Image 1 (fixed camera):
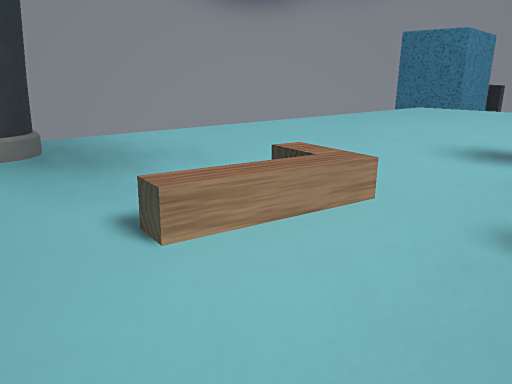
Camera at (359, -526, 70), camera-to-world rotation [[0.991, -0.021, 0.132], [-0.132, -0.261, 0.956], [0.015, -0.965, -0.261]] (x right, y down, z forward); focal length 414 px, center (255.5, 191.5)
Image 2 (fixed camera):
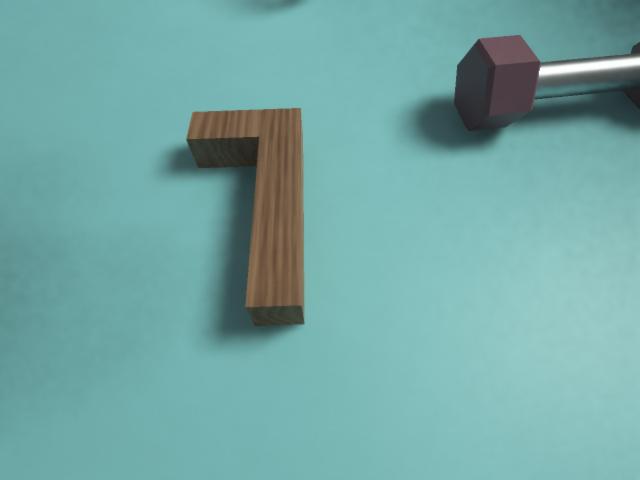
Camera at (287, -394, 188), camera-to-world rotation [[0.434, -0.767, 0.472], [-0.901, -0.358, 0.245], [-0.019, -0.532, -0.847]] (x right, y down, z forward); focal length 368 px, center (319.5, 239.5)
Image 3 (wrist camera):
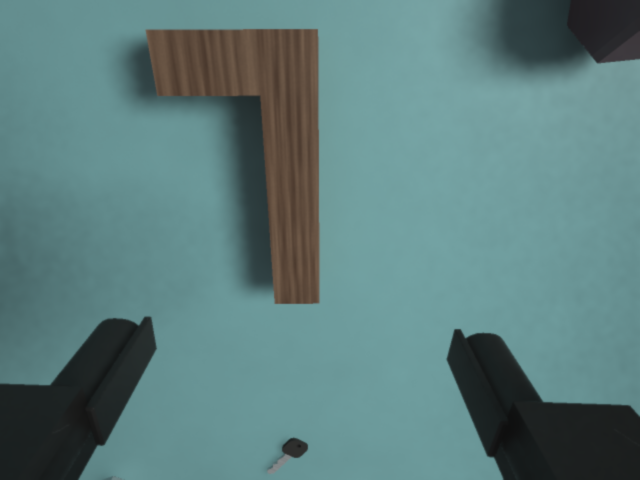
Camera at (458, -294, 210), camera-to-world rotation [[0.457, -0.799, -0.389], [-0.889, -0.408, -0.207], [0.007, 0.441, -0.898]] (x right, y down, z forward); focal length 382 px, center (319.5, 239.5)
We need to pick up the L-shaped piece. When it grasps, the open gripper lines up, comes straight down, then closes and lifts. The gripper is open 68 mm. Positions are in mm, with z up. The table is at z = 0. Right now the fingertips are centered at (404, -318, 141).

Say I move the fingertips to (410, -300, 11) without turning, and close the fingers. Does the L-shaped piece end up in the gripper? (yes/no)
yes
